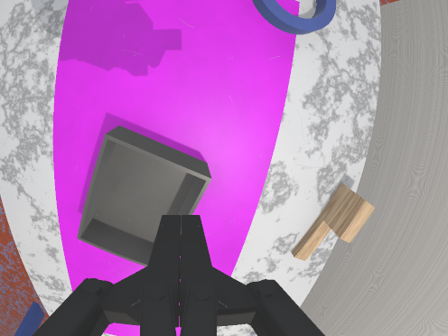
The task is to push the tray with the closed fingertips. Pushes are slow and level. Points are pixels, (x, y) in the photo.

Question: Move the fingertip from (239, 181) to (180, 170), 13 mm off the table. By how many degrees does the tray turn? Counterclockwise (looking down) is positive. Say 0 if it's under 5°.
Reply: 24
